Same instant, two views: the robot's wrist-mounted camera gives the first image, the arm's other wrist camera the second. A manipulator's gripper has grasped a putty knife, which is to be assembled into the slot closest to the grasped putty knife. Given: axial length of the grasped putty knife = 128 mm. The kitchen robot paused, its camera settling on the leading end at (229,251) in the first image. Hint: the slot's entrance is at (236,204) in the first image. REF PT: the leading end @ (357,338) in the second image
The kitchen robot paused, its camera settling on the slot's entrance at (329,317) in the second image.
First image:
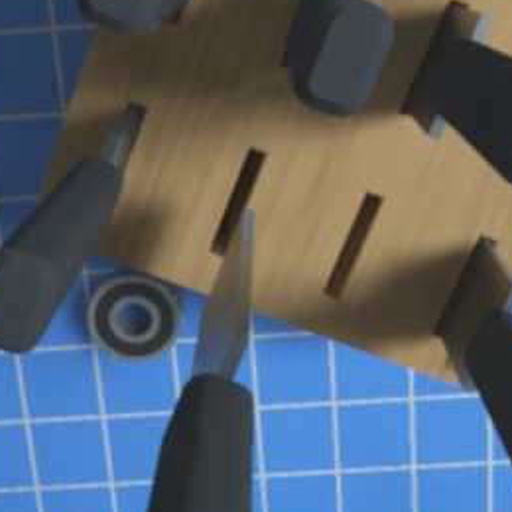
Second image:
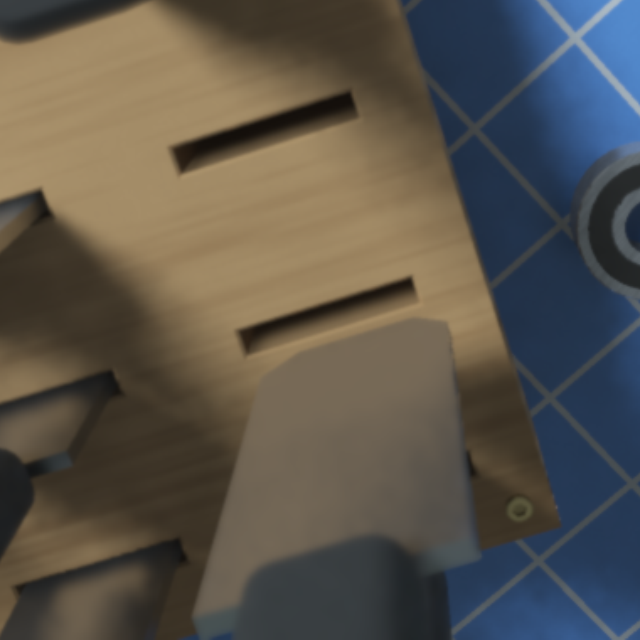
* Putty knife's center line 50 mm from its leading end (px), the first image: (216,353)
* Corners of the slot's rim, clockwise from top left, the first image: (248,147), (265,154), (224,258), (207,252)
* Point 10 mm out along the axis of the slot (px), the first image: (234,216)
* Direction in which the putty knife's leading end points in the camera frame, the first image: [0.00, -0.25, 0.97]
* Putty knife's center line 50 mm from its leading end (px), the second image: (343,491)
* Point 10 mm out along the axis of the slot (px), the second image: (326,338)
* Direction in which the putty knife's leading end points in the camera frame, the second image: [0.00, -0.25, 0.97]
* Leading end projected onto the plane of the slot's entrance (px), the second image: (360,300)
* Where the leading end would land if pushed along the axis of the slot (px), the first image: (232,225)
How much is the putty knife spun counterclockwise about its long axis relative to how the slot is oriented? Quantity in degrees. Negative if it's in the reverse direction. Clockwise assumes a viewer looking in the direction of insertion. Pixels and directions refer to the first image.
0
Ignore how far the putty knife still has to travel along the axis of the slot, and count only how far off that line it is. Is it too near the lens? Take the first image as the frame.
No
